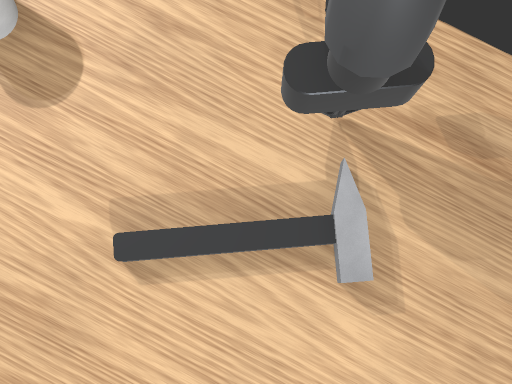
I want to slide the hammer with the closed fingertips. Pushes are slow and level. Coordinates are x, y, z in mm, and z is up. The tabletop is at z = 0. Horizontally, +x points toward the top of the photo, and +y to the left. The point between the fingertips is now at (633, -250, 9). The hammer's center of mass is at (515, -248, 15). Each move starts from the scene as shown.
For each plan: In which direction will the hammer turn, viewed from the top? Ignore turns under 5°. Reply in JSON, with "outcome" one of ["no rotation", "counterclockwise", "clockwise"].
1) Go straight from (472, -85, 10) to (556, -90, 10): {"outcome": "clockwise"}
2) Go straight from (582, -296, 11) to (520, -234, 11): {"outcome": "counterclockwise"}
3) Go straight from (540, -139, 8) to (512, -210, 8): {"outcome": "counterclockwise"}
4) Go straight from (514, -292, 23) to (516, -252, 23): {"outcome": "no rotation"}
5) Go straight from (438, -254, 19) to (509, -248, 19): {"outcome": "no rotation"}
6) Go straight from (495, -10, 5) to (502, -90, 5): {"outcome": "no rotation"}
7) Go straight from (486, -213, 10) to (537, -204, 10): {"outcome": "clockwise"}
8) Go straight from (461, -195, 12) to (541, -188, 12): {"outcome": "clockwise"}
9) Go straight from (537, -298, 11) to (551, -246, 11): {"outcome": "counterclockwise"}
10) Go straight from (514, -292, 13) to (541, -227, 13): {"outcome": "counterclockwise"}
